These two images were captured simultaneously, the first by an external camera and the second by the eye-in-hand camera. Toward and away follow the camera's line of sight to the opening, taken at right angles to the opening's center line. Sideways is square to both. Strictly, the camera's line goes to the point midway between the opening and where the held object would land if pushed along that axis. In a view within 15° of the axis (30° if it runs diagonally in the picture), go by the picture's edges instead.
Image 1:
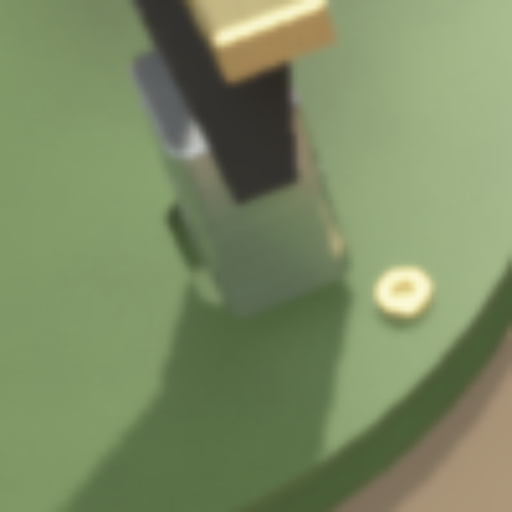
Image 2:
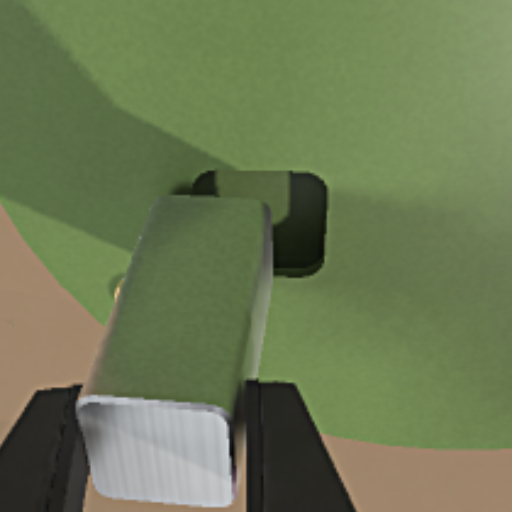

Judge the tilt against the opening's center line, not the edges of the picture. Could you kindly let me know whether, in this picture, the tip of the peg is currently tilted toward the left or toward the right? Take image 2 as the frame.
The tip is tilted toward the right.
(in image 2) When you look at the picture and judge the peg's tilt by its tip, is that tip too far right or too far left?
The tip is too far right.
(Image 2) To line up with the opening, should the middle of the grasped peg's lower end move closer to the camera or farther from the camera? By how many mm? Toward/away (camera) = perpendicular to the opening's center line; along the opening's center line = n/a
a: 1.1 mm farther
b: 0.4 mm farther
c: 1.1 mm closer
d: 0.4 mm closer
c
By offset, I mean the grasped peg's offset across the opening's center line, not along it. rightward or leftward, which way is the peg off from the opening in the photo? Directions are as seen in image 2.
leftward
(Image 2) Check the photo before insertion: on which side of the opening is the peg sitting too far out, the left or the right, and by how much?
The left, 5.2 mm
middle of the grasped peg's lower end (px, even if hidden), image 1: (271,249)
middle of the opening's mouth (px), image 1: (255,232)
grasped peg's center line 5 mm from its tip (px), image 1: (262,224)
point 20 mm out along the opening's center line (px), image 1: (215,115)
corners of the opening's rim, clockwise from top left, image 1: (158,206), (301,152), (351,258), (207,313)
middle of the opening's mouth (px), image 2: (259,226)
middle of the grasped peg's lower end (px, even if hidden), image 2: (214,243)
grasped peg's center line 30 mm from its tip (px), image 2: (160,446)
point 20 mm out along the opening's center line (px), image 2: (251,346)
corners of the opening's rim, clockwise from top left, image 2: (190,169), (329,171), (323,278), (196,275)
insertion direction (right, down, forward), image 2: [0.05, -0.60, 0.80]
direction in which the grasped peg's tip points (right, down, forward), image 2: [0.13, -0.58, 0.80]
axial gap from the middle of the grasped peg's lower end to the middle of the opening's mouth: 2.8 mm
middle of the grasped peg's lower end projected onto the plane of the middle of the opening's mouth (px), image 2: (216,229)
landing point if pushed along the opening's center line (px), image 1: (277,265)
